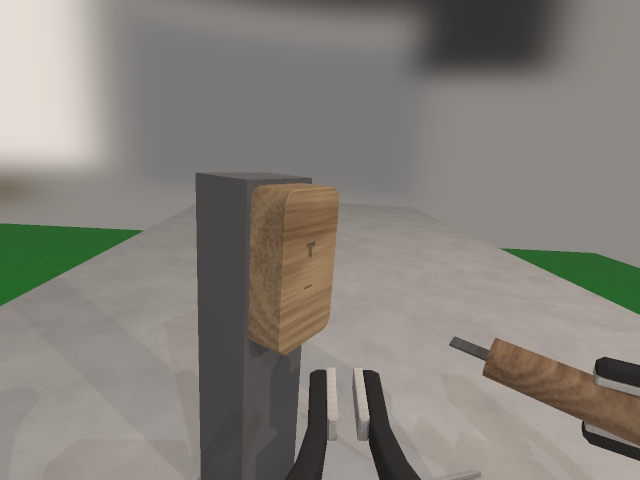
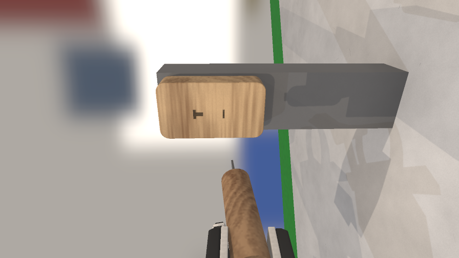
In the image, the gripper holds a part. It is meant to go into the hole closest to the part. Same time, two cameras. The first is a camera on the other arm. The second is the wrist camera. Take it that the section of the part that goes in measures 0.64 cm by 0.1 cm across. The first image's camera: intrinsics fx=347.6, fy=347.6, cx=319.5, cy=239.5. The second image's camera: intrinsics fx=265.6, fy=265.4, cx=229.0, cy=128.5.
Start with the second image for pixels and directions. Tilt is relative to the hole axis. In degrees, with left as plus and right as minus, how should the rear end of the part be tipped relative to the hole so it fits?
+3°
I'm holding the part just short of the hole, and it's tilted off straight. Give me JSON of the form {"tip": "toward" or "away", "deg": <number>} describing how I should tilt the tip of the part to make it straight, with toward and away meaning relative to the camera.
{"tip": "away", "deg": 3}
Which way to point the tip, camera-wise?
Away from the camera.
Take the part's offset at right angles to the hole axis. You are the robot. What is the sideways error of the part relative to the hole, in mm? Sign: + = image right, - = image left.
+2.7 mm
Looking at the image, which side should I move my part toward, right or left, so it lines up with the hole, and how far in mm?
Left, 2.7 mm
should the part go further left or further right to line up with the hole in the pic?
further left
